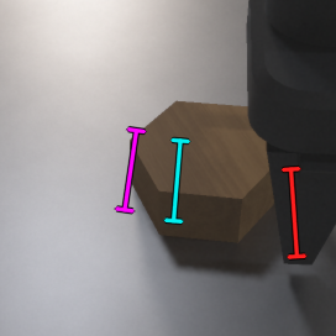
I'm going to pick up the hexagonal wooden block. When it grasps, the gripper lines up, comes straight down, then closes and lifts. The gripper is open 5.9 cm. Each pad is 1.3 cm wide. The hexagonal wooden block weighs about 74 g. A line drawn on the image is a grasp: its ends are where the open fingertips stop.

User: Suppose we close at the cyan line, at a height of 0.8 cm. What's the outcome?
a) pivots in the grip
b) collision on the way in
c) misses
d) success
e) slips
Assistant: b
